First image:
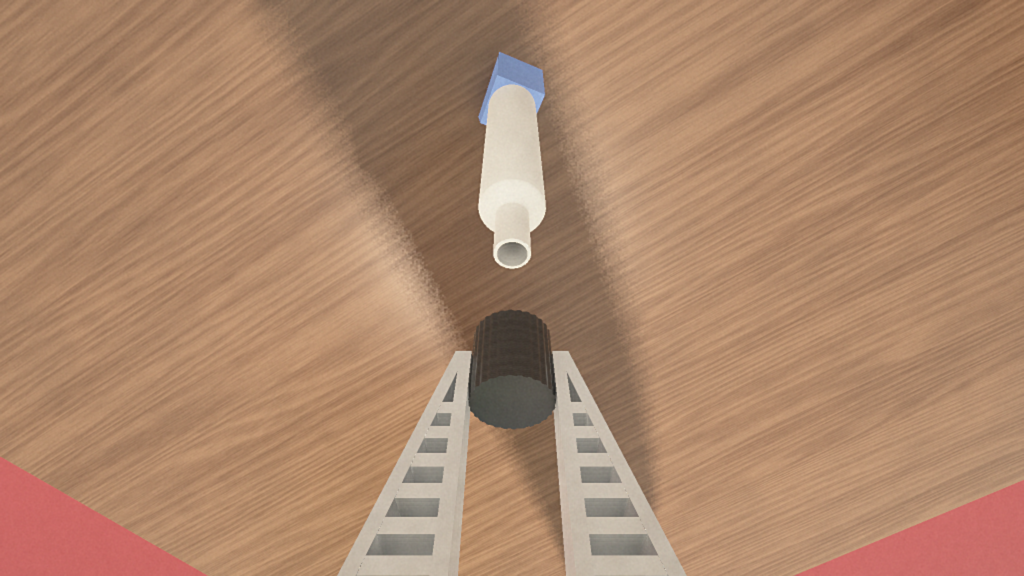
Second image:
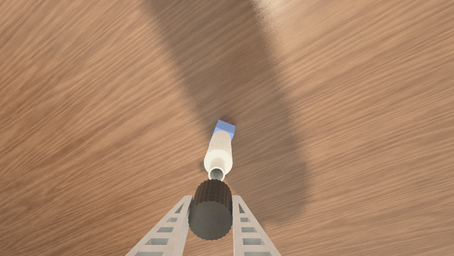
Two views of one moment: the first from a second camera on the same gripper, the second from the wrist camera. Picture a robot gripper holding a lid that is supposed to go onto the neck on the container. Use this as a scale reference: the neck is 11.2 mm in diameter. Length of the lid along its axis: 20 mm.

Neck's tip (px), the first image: (512, 254)
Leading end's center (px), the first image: (512, 337)
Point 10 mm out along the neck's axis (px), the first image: (512, 276)
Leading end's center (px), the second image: (213, 195)
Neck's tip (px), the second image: (216, 174)
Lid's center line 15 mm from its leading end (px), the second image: (211, 214)
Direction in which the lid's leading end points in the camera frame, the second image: [0.00, -0.21, 0.98]
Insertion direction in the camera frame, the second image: [0.00, -0.15, 0.99]
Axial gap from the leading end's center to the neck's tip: 31 mm
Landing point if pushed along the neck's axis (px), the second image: (216, 172)
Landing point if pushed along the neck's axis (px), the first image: (512, 258)
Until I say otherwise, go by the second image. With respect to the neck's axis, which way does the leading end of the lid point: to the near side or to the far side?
Near side
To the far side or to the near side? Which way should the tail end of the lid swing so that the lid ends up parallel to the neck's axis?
Near side
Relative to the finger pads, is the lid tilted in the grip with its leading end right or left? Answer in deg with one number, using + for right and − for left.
0
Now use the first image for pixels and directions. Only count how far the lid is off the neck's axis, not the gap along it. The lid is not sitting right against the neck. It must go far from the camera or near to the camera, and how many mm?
Near to the camera, by 1 mm.
